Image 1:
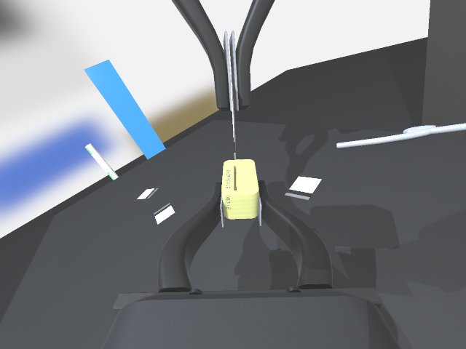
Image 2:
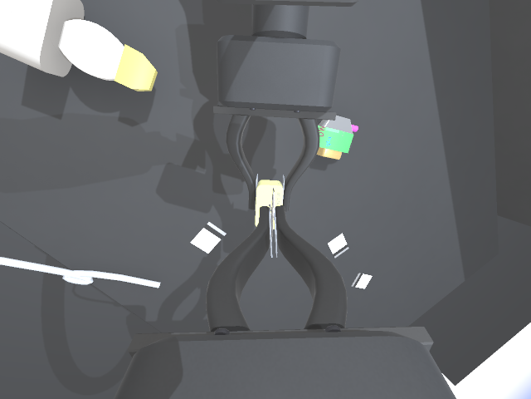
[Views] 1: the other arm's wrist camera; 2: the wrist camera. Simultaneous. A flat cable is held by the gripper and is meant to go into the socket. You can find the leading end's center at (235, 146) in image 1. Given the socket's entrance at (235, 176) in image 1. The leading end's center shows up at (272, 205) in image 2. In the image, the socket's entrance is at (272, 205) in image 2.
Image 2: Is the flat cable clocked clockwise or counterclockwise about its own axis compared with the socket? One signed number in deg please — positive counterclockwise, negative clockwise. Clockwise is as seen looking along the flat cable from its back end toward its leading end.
0

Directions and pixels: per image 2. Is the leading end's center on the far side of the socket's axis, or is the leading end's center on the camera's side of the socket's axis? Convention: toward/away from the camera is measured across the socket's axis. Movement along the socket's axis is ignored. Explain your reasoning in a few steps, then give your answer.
Image 2: leading end at (272, 205), socket at (272, 205)
Image 1: leading end at (235, 146), socket at (235, 176)
Let g be the gap along the axis, d the offset away from image 2's camera, and s the offset to the right in image 2
s ≈ -0.2 mm
In image 2 it looks -0.2 mm out along the axis: 0.31 g + 0.95 d = -0.2
In image 1 it looks 17.0 mm out along the axis: 0.81 g + 0.58 d - 0.04 s = 17.0
Solving: g = 27.6 mm, d = -9.2 mm
Answer: Camera's side

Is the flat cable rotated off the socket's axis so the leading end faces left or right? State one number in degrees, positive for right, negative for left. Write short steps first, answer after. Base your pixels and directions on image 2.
Leading end at (272, 205)
30 mm back along its center line: (272, 220)
If it were straight, that would be at (272, 220)
The difference has a component of 0.1 px right
At about 1.57 px/mm, that's 0.1 / 1.57 = 0.1 mm
Its back end leans asin(0.1 / 30) = 0° that way
Answer: 0
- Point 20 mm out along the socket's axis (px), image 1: (233, 150)
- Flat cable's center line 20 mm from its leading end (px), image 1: (233, 111)
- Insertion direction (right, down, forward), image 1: [0.05, 0.82, 0.57]
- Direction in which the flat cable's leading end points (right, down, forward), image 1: [0.05, 0.82, 0.57]
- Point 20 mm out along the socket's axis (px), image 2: (272, 213)
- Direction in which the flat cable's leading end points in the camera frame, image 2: [0.01, -0.28, 0.96]
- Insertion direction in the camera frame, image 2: [0.02, -0.28, 0.96]
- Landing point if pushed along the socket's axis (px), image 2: (271, 195)
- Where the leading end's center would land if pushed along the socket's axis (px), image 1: (236, 184)
